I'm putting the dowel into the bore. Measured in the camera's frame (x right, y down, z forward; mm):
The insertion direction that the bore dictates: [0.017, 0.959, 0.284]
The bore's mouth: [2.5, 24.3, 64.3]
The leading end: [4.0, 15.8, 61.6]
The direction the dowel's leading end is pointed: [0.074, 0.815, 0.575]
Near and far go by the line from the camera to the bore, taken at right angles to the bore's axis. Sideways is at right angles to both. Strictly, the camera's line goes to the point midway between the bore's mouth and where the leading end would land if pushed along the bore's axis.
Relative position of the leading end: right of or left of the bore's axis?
Right
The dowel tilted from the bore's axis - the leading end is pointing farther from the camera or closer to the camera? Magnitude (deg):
Farther, 18.8°
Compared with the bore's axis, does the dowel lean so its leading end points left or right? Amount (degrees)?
Right, 2.5°
